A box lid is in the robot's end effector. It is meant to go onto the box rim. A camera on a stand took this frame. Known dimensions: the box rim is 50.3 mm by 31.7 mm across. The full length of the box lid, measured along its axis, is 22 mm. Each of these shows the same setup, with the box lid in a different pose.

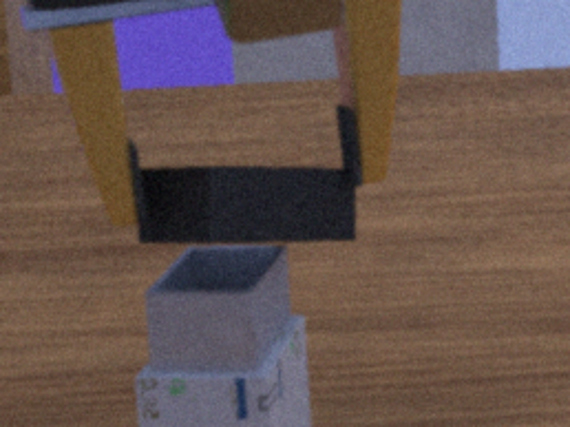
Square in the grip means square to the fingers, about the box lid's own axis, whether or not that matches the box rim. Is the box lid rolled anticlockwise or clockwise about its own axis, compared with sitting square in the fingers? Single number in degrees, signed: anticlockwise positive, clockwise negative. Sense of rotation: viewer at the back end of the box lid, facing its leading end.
28.0
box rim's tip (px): (218, 268)

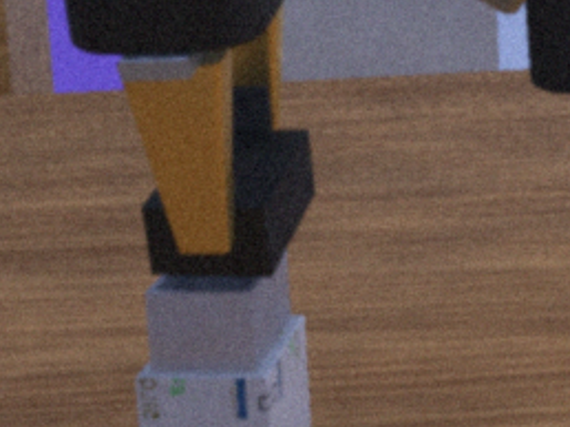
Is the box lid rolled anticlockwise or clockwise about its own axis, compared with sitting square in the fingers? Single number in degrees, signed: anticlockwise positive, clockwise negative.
-3.4
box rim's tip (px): (218, 268)

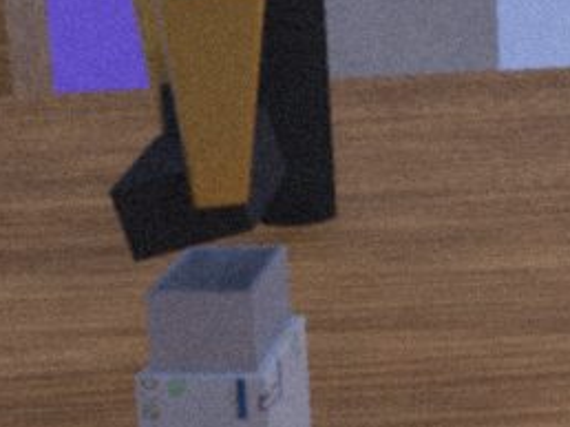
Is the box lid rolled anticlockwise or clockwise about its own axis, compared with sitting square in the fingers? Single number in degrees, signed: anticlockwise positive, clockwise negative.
-21.2
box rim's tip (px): (218, 268)

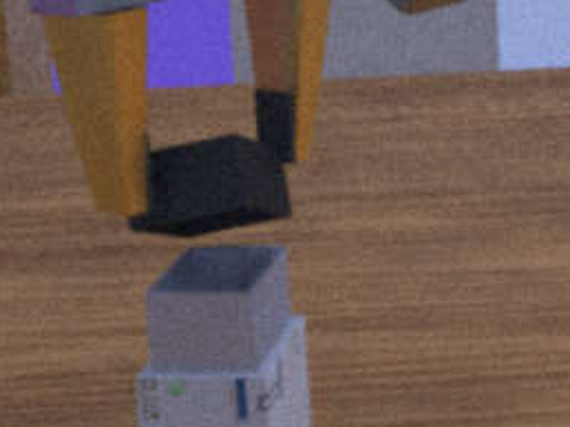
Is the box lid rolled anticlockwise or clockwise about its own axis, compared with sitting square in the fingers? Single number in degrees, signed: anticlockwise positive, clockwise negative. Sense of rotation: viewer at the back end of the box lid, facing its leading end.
28.9
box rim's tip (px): (218, 268)
